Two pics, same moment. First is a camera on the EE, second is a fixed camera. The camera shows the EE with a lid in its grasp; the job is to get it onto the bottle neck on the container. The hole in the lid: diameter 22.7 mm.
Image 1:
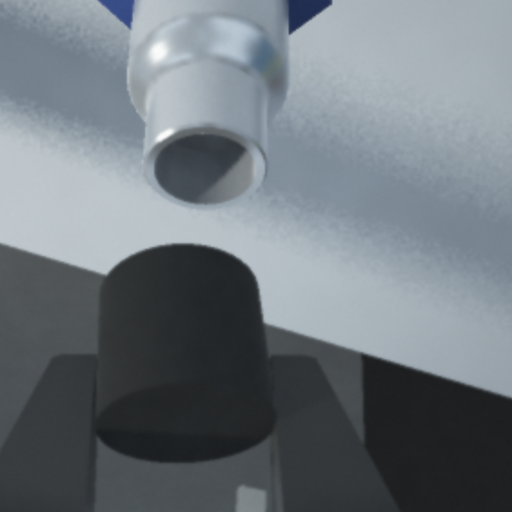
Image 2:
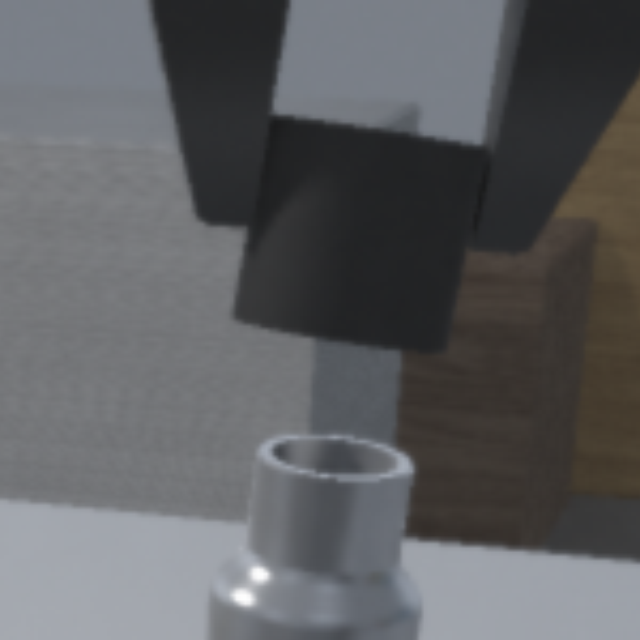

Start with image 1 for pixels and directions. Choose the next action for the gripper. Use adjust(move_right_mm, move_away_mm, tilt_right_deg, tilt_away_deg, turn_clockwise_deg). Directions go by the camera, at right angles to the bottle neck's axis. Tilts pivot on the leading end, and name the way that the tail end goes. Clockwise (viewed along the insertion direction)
adjust(3.4, -10.1, -5, 10, 0)
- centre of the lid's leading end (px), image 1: (179, 298)
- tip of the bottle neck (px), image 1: (204, 172)
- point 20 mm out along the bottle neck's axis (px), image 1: (201, 276)
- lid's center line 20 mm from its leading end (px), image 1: (184, 400)
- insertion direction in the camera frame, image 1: [0.04, -0.93, 0.35]
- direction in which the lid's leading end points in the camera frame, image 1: [-0.05, -0.86, 0.51]
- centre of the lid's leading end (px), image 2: (338, 335)
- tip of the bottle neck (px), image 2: (335, 456)
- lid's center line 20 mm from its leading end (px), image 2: (369, 170)
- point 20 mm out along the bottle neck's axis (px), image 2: (355, 304)
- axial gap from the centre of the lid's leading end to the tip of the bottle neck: 18.4 mm
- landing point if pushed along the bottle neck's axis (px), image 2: (319, 478)
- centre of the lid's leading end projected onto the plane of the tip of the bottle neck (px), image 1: (183, 209)
